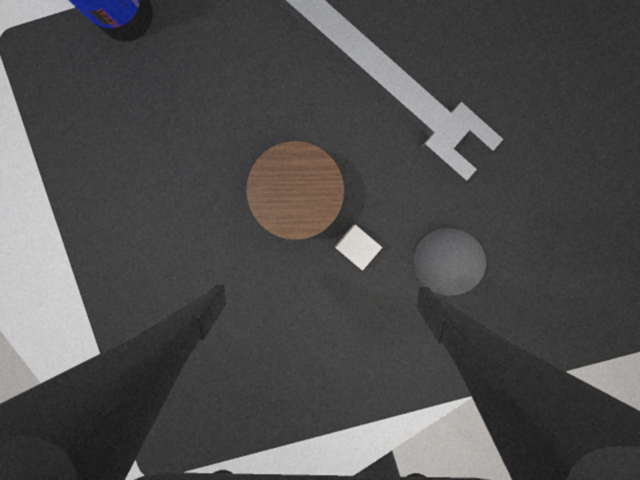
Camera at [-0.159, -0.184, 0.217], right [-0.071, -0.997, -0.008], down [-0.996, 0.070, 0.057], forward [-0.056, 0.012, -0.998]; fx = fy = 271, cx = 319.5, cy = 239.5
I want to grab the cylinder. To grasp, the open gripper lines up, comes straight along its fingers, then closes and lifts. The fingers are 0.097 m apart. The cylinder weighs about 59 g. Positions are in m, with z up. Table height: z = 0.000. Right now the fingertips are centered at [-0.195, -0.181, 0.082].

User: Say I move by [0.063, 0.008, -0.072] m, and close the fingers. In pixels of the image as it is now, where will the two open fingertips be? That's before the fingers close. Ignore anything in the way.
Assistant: [241, 189] and [369, 190]

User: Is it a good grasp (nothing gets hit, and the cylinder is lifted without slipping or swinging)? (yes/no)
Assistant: yes

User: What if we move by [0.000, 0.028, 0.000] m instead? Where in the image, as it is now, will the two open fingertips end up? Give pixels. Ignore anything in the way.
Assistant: [171, 298] and [362, 300]

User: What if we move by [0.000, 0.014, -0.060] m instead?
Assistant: [235, 274] and [368, 276]

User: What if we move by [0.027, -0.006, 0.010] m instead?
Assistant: [225, 242] and [435, 244]

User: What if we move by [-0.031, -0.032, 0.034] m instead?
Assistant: [284, 392] and [536, 395]

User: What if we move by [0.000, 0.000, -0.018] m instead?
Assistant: [236, 286] and [406, 288]

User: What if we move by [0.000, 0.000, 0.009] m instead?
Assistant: [219, 299] and [424, 302]

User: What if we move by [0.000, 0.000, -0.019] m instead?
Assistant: [237, 286] and [405, 288]
